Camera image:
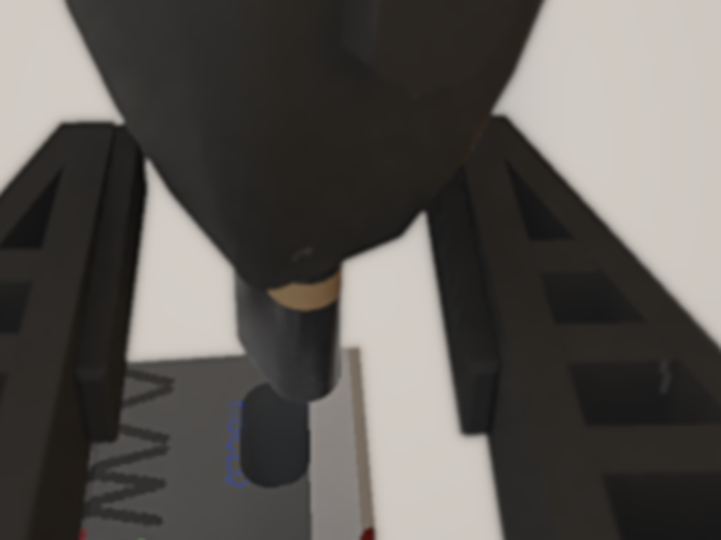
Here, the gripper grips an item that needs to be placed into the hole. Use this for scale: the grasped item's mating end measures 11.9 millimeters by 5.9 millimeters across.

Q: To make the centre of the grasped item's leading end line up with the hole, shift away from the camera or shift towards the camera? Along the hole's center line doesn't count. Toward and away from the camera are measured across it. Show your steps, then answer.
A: Tip at (286, 356), hole at (275, 432)
Gap along the axis ≈ 10.7 mm
Pushed straight in, it lands at (296, 438)
Its miss has a component of 9.0 px towards the camera
Scale that way ≈ 8.66 px/mm
Offset = 9.0 / 8.66 = 1.0 mm
Answer: away
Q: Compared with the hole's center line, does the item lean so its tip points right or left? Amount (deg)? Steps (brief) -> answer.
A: Tip at (286, 356)
30 mm back along its center line: (282, 55)
If it were straight, that would be at (252, 61)
The difference has a component of 30.9 px right
At about 14.16 px/mm, that's 30.9 / 14.16 = 2.2 mm
Its rear end leans asin(2.2 / 30) = 4° that way, so its tip points left
Answer: left, 4 degrees
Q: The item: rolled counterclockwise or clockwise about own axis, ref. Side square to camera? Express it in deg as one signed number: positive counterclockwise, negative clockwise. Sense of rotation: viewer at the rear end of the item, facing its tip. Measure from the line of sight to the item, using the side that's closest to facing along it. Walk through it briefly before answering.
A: Across its tip, its midline runs from (258, 369) to (314, 344)
Square to the camera, that would run from (253, 357) to (319, 356)
So it's rolled about 30° counterclockwise
Answer: 30
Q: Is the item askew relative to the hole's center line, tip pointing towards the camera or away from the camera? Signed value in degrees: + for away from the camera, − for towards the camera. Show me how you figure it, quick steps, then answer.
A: If it were straight, the item would be seen about 43° from end-on
It's seen about 44° from end-on
Its rear end leans 44 - 43 = 1° away from the camera, so its tip points towards the camera
Answer: -1
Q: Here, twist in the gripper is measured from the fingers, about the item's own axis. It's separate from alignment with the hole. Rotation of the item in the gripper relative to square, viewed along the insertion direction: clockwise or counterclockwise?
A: Counterclockwise
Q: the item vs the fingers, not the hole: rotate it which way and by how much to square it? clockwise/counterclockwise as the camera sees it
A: clockwise, 30°
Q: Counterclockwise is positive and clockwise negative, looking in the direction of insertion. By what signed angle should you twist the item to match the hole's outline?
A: -30°
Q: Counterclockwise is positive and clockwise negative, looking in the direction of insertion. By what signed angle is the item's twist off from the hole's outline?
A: +30°
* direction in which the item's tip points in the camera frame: [0.01, 0.81, 0.58]
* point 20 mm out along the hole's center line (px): (253, 271)
